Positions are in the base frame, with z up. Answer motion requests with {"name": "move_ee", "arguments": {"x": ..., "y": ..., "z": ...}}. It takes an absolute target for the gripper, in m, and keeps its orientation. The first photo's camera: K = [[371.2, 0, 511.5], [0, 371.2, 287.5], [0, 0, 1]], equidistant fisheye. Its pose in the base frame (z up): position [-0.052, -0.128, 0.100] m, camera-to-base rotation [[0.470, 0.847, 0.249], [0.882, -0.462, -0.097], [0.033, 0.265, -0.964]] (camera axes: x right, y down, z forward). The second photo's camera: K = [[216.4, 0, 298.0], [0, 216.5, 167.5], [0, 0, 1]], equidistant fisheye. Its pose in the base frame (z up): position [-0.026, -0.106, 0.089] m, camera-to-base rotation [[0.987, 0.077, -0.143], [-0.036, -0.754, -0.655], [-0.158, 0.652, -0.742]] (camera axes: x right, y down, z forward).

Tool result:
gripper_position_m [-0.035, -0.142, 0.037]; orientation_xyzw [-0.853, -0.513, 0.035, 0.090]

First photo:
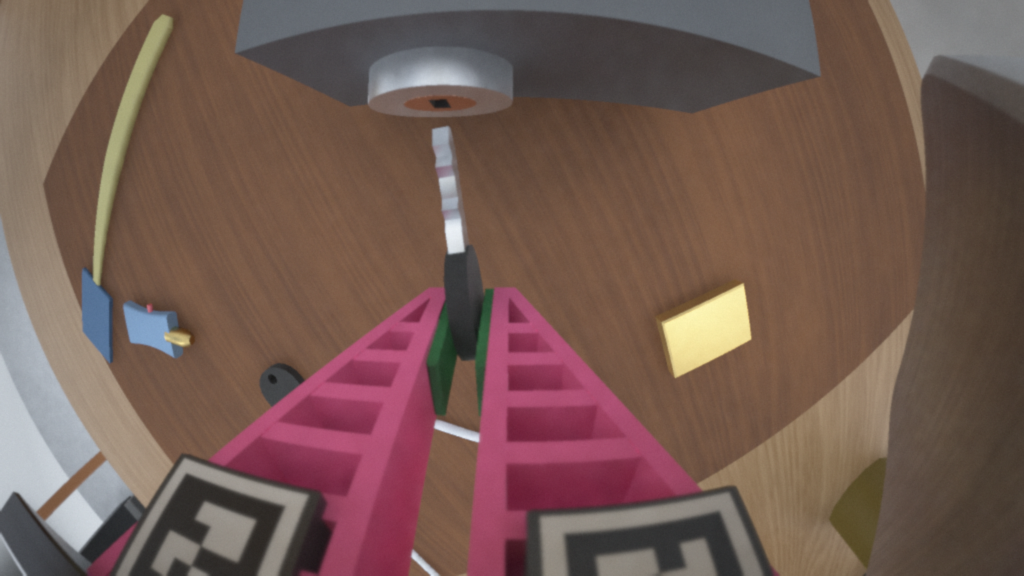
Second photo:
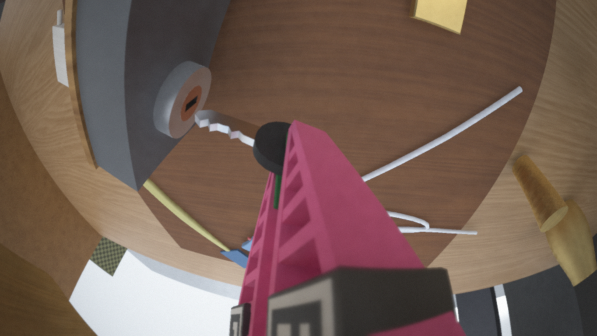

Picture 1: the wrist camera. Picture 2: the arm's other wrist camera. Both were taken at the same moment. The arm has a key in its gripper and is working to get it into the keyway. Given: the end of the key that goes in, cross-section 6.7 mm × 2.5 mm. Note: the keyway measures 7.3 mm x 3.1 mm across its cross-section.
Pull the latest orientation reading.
[-0.853, -0.513, 0.035, 0.090]
